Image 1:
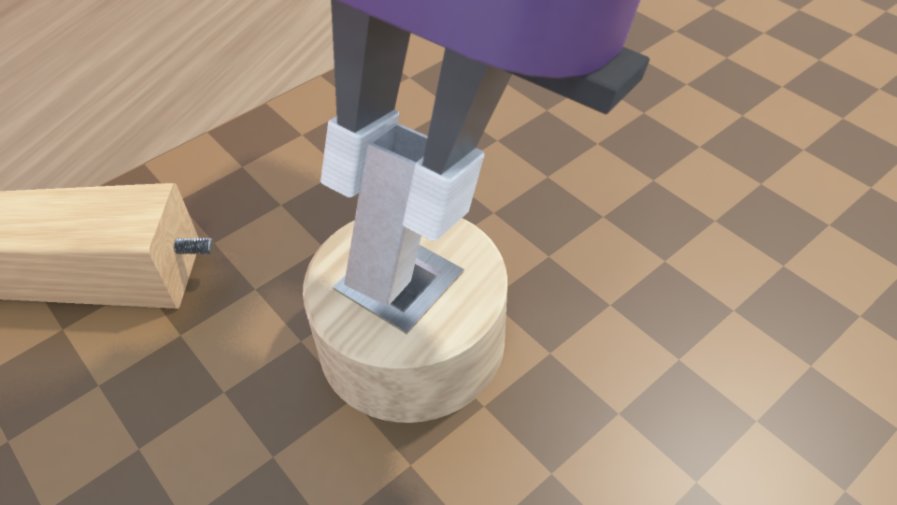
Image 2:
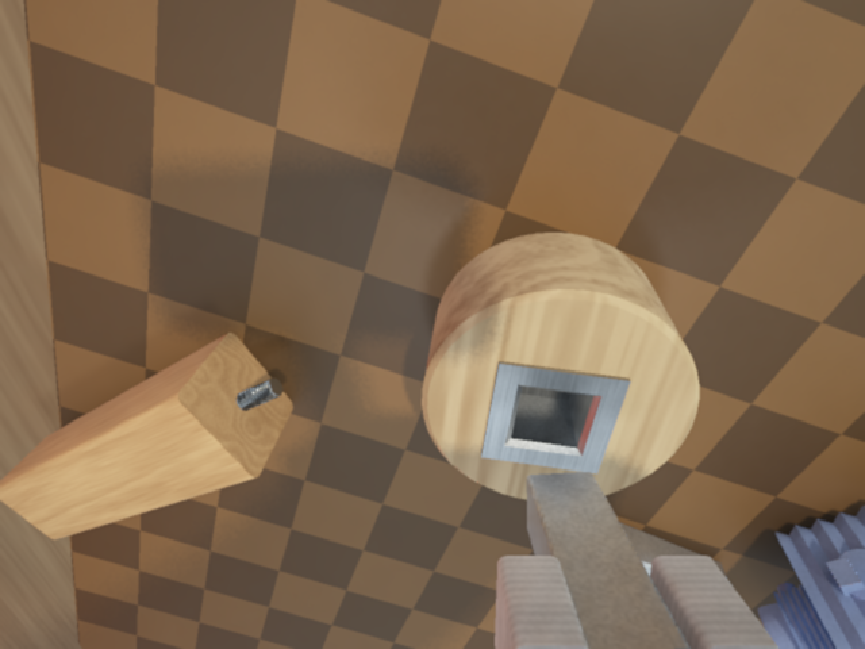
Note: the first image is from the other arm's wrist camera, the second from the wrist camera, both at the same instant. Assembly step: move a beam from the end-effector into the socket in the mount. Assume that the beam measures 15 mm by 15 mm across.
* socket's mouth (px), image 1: (398, 277)
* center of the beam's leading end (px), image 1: (378, 281)
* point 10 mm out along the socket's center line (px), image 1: (396, 257)
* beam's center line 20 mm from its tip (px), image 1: (389, 227)
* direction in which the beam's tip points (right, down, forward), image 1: [-0.21, 0.77, 0.60]
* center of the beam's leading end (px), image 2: (559, 502)
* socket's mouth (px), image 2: (551, 421)
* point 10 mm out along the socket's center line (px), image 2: (555, 452)
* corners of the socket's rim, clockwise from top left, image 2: (522, 389), (594, 399), (577, 451), (510, 442)
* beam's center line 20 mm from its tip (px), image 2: (584, 562)
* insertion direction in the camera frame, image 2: [0.10, -0.51, 0.85]
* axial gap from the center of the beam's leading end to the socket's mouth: 13.2 mm
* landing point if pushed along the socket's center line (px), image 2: (554, 460)
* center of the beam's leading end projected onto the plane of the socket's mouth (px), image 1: (382, 308)
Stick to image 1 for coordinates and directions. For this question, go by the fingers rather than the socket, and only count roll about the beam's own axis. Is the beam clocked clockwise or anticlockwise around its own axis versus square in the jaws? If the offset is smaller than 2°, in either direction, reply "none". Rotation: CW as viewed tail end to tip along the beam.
anticlockwise
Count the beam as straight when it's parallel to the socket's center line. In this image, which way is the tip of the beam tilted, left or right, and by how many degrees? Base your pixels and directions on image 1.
Left, 15 degrees
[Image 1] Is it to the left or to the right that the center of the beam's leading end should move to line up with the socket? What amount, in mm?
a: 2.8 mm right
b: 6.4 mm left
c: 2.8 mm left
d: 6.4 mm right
d
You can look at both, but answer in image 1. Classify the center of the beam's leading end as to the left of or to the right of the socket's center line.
left
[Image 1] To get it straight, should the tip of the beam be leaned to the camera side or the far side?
Lean it 9° to the far side.
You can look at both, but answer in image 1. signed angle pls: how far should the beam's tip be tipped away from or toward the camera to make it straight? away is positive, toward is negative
+9°
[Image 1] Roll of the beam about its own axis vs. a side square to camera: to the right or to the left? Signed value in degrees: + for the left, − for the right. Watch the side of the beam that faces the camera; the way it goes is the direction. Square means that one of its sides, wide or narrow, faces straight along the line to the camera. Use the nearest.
+23
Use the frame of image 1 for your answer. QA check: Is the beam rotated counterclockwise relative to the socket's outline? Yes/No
Yes
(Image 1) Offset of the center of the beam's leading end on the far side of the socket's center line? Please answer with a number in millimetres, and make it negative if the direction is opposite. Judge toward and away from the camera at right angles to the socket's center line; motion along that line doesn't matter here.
-10.9
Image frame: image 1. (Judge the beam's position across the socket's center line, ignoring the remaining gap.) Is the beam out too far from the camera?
No
